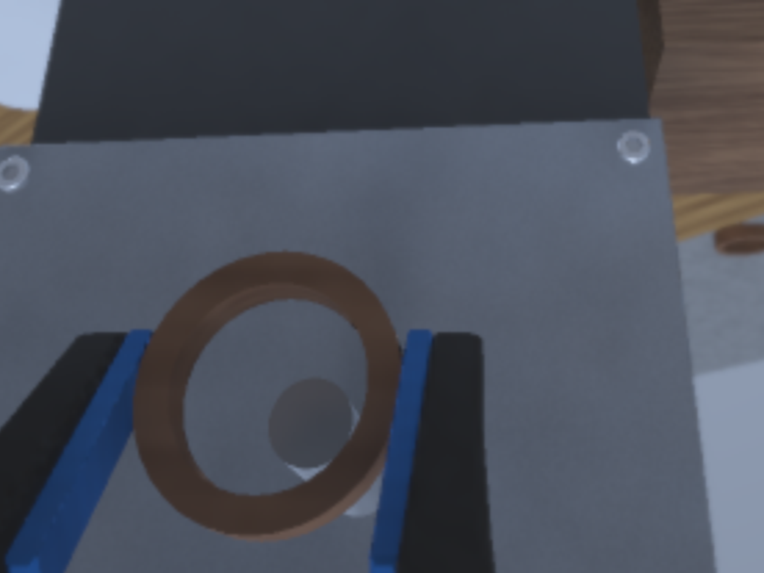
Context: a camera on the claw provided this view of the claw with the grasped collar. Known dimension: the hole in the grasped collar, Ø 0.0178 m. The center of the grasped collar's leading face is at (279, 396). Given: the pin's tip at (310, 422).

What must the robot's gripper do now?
It's lined up and straight, so guide it straight on.

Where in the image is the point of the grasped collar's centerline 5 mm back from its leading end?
(269, 385)

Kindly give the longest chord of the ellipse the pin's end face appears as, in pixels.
93 px

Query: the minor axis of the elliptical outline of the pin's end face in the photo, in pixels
81 px

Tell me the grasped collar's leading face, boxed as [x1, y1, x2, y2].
[150, 269, 407, 540]

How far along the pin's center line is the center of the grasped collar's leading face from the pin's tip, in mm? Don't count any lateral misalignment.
Hard to tell from nearly end-on: about 13 to 27 mm. A look from the side would settle it.

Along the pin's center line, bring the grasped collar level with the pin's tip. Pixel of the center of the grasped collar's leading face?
(311, 432)

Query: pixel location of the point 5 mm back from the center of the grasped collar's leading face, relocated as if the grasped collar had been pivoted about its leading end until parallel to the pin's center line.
(270, 385)

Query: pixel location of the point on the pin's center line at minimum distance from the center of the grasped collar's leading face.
(278, 385)
